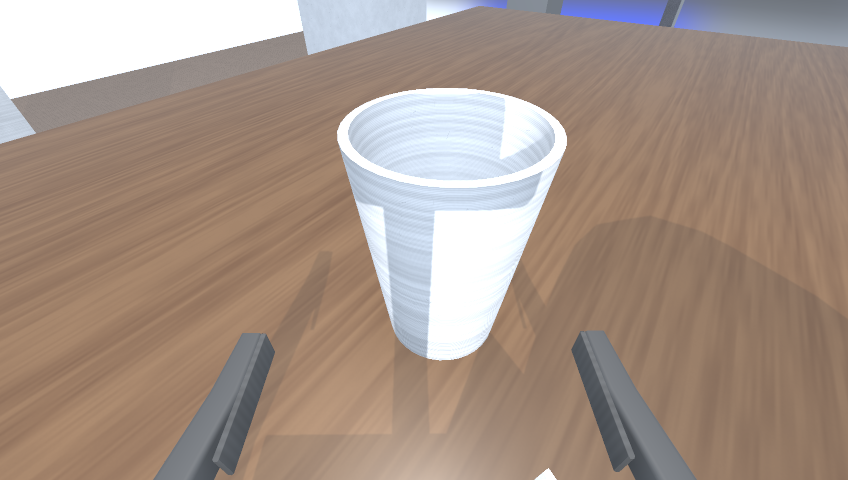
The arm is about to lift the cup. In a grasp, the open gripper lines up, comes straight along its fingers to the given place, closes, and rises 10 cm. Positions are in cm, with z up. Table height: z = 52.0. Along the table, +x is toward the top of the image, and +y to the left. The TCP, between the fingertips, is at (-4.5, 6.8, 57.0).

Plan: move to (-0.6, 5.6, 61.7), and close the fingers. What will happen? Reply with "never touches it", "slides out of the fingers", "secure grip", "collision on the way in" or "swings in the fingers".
secure grip

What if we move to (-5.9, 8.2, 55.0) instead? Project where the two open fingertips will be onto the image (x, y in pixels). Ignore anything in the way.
(231, 412) and (530, 410)
